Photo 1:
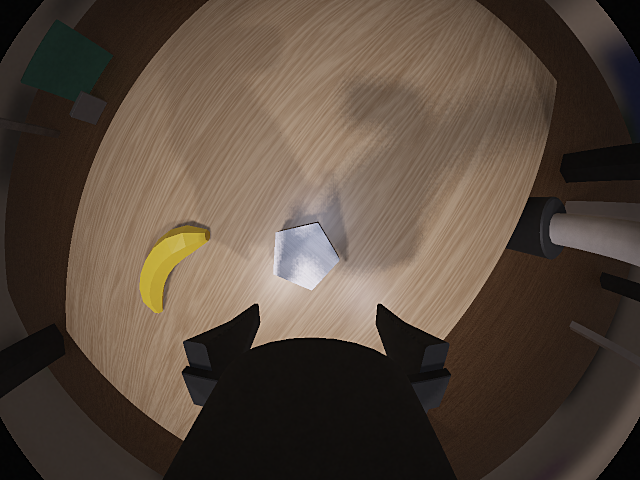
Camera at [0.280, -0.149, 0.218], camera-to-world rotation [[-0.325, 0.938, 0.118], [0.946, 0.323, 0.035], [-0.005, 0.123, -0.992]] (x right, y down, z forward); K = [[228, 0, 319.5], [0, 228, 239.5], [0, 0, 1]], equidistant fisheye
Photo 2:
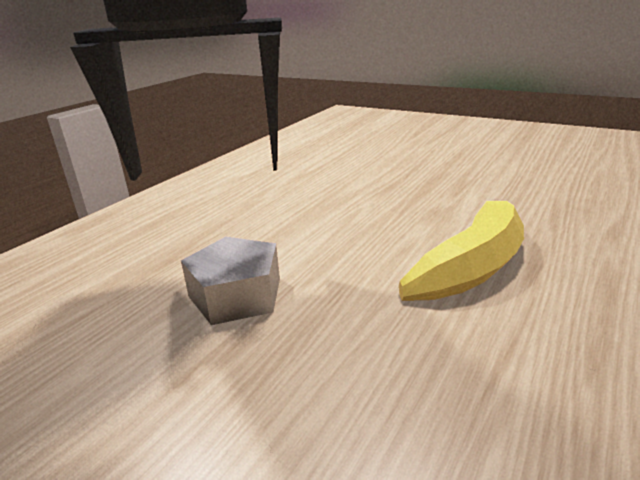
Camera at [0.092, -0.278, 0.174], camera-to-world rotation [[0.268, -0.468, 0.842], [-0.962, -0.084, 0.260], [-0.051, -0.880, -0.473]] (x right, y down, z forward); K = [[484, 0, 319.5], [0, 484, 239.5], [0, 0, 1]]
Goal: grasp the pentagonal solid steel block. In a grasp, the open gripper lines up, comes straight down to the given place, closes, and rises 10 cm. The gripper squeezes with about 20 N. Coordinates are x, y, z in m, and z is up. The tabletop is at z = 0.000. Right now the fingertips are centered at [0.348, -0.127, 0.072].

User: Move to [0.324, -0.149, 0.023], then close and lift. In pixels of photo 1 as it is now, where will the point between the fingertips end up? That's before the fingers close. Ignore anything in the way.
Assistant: [304, 260]

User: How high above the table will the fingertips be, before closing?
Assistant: 0.023 m

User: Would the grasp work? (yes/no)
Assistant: yes

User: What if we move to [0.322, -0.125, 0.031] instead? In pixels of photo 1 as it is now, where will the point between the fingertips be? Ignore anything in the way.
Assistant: [331, 268]

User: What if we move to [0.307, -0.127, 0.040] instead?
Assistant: [334, 253]

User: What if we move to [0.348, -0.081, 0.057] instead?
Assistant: [372, 322]

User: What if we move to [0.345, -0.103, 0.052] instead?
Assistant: [348, 309]

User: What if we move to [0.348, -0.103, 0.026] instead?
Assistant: [343, 301]

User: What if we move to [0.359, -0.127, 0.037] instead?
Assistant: [314, 308]

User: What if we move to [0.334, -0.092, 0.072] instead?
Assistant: [371, 311]

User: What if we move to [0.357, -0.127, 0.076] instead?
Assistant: [313, 327]
